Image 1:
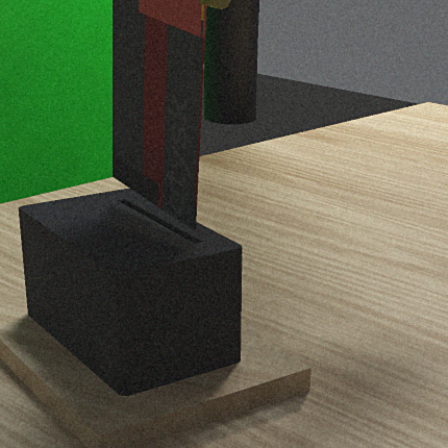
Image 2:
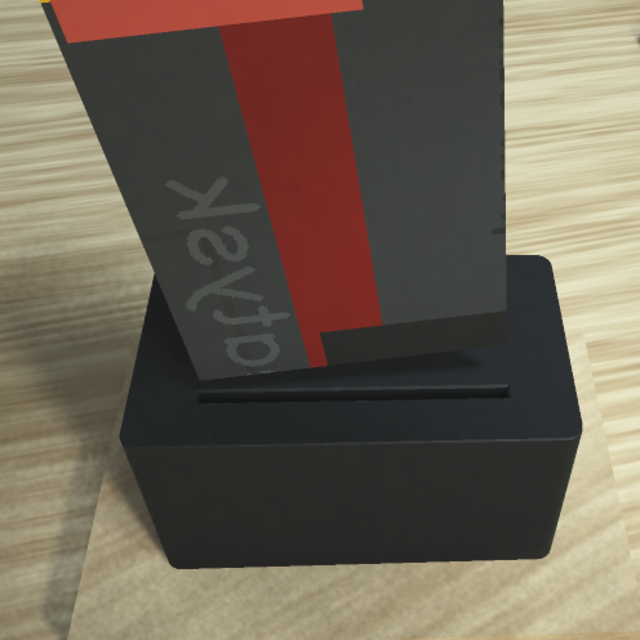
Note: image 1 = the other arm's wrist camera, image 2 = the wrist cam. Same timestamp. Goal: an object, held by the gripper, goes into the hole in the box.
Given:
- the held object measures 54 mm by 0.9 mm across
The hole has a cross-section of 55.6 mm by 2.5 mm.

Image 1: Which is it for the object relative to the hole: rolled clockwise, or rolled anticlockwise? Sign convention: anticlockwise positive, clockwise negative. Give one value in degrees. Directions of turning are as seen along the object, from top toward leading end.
2.6
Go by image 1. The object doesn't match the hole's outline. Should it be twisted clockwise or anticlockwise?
clockwise
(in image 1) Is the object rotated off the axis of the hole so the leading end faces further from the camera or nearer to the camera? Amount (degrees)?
further, 5.3°
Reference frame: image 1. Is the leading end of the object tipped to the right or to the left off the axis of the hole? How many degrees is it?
left, 2.7°
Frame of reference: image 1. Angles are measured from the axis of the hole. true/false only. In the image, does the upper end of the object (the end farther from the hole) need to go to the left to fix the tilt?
true
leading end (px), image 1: [152, 202]
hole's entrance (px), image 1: [157, 219]
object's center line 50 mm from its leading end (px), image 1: [155, 61]
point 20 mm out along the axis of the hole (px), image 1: [156, 165]
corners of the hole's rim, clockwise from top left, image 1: [118, 200], [124, 199], [201, 241], [195, 242]
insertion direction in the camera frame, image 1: [-0.03, 0.91, 0.41]
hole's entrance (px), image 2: [354, 394]
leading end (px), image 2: [353, 361]
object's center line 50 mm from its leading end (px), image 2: [301, 114]
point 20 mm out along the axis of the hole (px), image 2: [350, 316]
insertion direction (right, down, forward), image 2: [-0.04, 0.64, 0.77]
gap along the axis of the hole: 0.7 cm
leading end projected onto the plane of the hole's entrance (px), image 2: [355, 385]
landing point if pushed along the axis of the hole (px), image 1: [152, 220]
